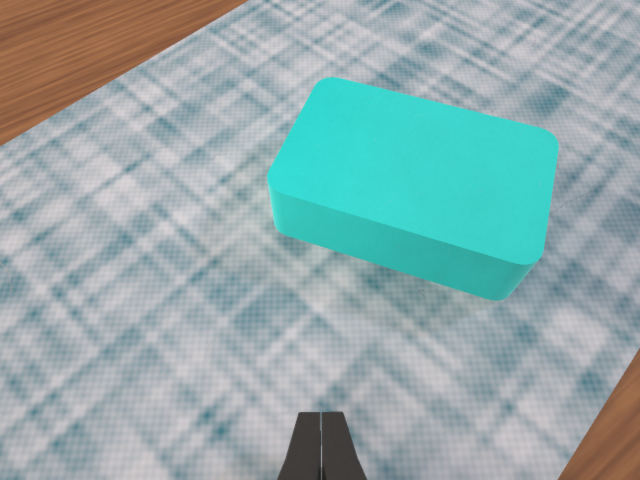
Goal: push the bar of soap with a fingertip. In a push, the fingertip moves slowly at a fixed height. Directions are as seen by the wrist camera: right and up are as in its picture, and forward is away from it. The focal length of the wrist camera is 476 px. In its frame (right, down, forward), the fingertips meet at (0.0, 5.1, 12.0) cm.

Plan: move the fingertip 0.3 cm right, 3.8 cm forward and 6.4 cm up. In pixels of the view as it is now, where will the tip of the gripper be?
(328, 201)

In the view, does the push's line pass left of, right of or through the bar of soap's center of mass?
Left of it

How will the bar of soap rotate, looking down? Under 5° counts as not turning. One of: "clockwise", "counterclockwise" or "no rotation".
clockwise

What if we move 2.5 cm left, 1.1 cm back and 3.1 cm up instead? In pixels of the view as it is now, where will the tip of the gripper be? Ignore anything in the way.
(210, 325)

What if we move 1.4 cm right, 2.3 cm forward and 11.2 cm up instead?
(367, 35)
